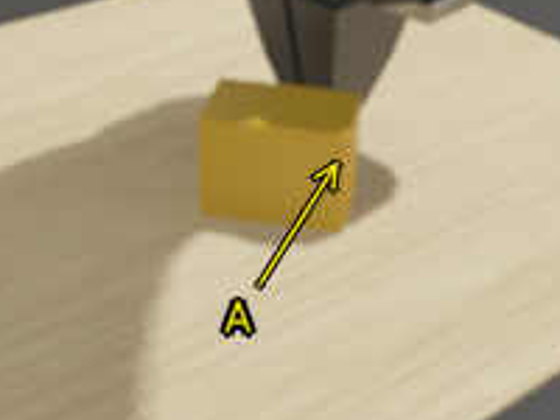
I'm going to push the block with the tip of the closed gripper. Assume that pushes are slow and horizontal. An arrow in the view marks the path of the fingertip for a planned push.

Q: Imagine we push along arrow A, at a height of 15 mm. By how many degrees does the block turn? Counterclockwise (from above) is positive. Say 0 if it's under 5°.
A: 51
